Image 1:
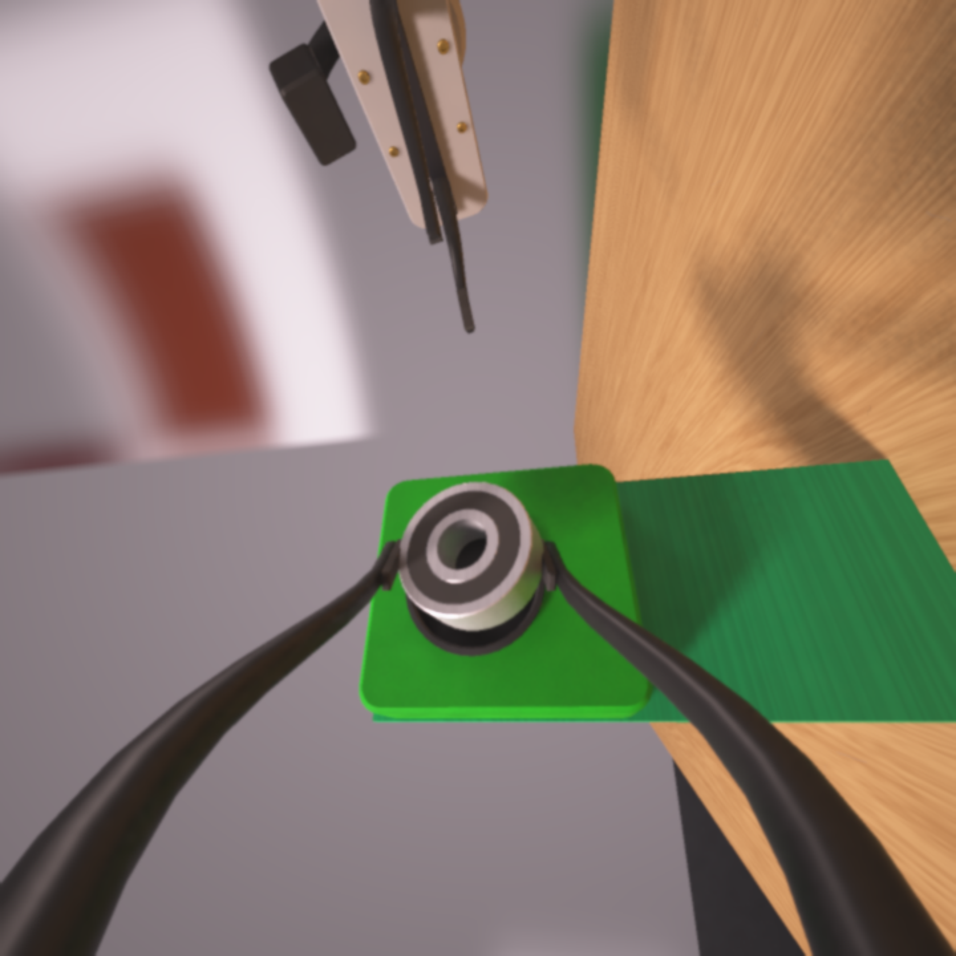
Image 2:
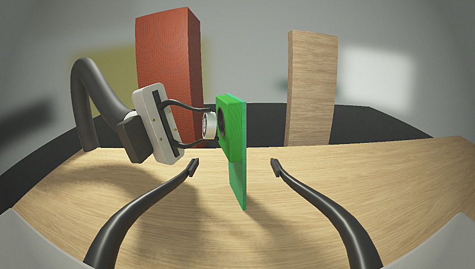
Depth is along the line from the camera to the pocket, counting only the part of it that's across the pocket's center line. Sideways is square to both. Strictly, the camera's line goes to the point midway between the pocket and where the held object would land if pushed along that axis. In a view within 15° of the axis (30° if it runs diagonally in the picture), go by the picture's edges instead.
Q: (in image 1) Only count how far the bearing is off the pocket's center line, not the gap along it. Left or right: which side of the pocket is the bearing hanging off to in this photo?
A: right
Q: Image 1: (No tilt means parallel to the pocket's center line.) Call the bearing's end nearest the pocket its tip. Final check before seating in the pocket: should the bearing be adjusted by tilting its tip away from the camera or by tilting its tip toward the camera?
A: It should be adjusted by tilting its tip 5.5° away from the camera.
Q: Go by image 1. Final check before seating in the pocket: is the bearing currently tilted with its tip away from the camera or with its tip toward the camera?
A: It is tilted with its tip 5.5° toward the camera.
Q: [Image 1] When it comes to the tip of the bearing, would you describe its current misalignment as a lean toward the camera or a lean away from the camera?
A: Toward
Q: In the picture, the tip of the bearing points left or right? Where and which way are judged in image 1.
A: right
